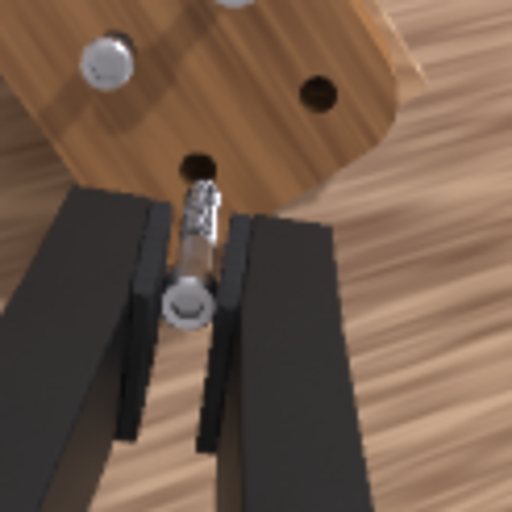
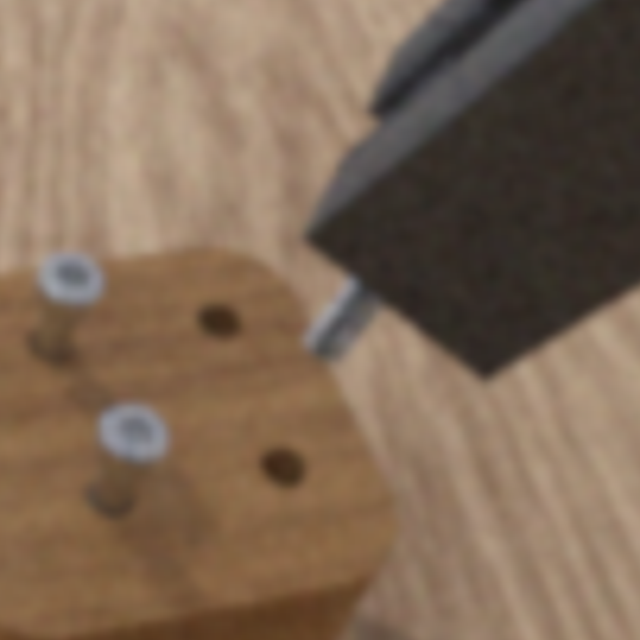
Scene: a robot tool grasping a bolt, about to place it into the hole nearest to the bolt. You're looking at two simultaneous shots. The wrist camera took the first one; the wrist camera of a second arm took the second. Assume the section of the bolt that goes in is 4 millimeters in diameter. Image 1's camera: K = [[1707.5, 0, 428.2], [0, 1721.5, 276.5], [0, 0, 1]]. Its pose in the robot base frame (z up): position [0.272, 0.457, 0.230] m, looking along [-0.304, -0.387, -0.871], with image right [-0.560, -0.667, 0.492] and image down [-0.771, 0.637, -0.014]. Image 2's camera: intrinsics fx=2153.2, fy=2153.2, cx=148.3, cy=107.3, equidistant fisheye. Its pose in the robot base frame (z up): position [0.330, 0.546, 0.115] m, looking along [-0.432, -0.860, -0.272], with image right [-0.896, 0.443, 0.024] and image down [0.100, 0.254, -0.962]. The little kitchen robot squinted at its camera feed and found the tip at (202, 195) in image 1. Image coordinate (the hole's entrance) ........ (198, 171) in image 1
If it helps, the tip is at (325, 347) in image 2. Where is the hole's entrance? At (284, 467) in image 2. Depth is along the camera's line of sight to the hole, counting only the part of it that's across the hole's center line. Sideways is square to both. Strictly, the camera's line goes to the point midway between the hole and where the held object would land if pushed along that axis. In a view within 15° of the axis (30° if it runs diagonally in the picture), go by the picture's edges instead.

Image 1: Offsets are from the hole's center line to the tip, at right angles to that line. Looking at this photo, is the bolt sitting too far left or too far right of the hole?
It's sitting too far right.
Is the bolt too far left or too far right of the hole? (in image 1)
right
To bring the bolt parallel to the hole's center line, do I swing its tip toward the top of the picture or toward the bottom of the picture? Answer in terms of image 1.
Down
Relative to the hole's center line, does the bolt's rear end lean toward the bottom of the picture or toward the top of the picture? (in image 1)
Down
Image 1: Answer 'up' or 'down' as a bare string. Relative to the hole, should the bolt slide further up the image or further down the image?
down
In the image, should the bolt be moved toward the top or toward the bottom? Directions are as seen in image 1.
Bottom
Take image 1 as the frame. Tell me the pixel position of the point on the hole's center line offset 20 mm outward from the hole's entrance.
(186, 212)
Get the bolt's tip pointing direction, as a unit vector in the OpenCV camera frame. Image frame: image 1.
[-0.06, -0.44, 0.90]
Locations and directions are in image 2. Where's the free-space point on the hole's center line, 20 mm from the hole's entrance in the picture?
(345, 341)
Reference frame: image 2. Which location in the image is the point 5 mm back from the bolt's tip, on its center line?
(349, 315)
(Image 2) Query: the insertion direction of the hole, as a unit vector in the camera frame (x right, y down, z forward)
[-0.23, 0.69, 0.69]
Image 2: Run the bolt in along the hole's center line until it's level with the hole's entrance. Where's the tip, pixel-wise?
(276, 450)
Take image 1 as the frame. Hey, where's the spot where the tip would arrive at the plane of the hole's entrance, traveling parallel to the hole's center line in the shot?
(211, 162)
